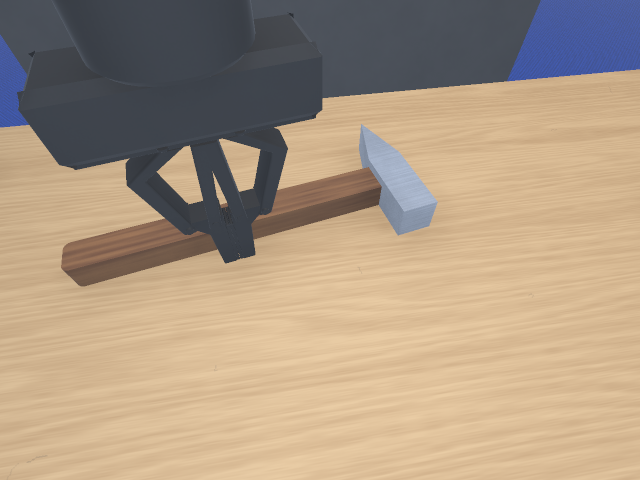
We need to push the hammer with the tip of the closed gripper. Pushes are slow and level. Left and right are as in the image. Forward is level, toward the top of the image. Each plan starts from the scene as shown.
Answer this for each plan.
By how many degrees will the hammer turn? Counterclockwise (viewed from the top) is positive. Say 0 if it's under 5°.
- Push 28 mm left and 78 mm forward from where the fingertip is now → -32
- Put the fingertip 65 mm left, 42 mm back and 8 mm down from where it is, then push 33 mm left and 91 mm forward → -20
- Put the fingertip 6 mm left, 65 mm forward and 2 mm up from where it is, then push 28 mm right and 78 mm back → 35
